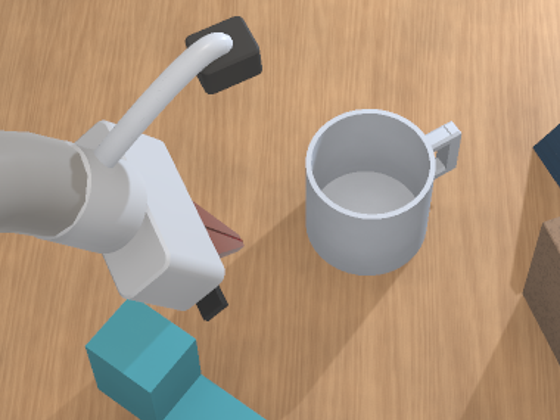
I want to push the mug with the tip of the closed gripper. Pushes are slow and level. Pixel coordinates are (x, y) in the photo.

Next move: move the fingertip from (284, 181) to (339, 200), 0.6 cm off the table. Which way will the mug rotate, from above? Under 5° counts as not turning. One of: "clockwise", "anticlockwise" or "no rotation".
no rotation
